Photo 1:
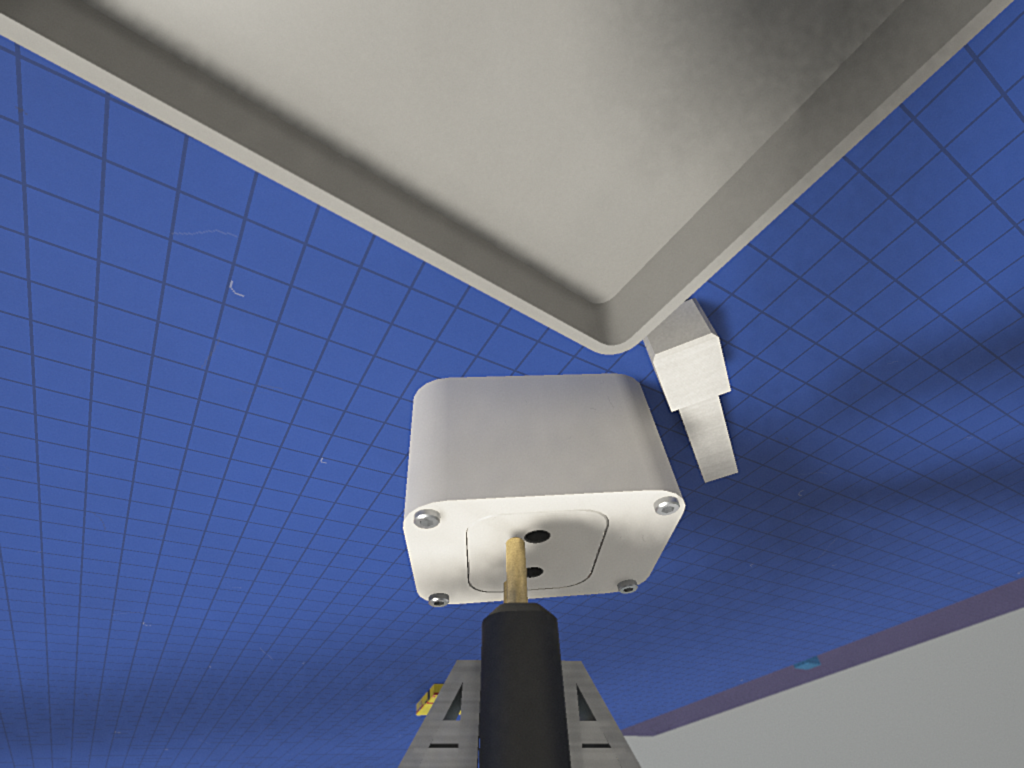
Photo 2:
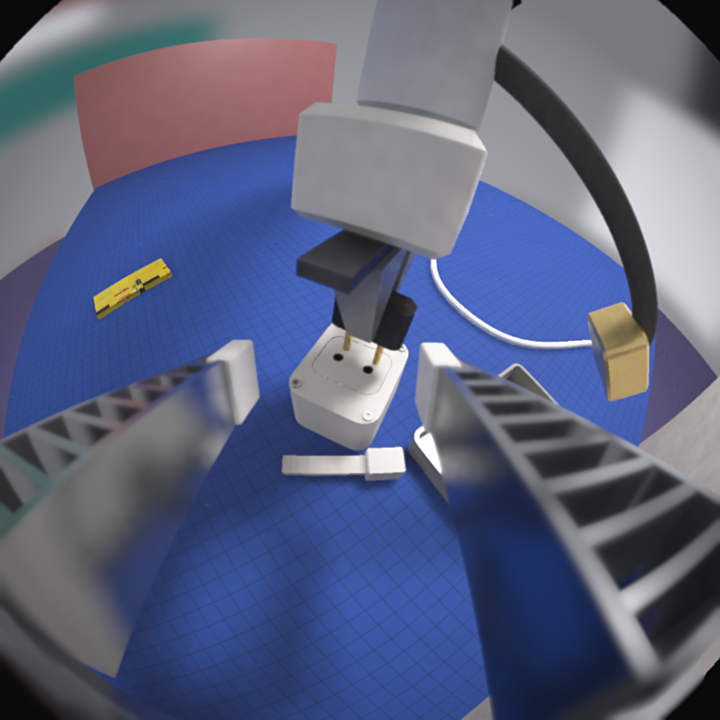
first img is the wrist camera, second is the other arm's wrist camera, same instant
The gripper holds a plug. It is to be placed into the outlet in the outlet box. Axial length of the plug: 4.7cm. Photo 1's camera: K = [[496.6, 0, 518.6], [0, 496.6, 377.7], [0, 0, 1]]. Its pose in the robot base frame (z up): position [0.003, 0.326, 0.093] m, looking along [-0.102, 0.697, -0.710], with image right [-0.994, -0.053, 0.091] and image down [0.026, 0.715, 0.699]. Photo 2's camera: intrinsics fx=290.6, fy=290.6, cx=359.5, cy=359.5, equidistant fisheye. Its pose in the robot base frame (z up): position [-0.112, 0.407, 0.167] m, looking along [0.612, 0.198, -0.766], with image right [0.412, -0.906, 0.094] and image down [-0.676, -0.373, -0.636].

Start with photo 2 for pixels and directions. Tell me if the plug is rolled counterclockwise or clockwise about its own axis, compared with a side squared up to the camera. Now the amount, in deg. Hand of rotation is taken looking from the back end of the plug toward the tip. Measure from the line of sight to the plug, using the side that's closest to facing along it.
13 degrees clockwise
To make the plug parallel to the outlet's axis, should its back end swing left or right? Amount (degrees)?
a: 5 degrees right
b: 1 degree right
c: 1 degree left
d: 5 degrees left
d
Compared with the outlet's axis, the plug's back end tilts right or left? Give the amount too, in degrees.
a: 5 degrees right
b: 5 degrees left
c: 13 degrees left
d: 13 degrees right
a
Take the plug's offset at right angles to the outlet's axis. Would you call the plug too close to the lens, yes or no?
No
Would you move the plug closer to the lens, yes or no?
Yes
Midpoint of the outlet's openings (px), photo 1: (534, 555)
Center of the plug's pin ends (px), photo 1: (513, 562)
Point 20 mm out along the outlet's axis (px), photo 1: (544, 641)
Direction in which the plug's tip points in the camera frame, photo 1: [-0.04, -0.65, 0.76]
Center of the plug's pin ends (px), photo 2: (360, 355)
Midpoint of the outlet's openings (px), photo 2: (352, 363)
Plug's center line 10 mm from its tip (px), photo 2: (363, 343)
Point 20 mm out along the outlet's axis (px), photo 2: (355, 339)
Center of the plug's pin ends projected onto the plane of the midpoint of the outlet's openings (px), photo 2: (360, 358)
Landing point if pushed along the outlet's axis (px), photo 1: (512, 552)
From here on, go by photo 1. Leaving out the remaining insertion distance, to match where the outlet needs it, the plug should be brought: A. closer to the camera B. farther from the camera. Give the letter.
B
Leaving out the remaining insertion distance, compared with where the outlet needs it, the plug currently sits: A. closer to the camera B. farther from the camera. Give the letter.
A
